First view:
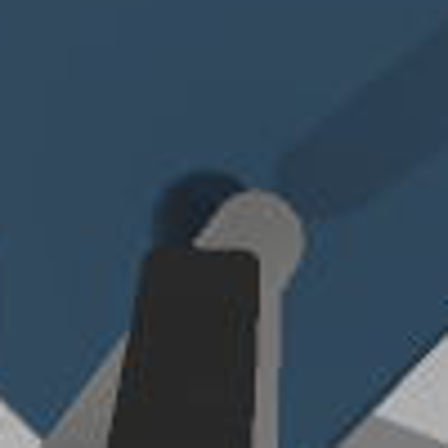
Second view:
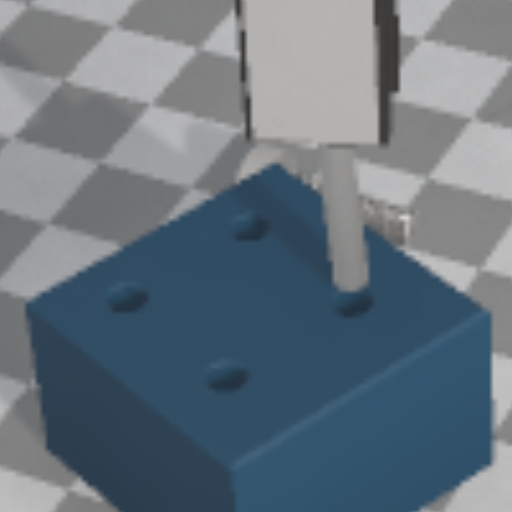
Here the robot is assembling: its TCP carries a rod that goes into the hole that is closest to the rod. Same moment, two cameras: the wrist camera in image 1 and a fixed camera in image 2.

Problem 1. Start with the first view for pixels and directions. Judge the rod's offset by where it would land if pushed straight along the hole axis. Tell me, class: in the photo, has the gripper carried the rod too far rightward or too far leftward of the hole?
It has carried it too far rightward.
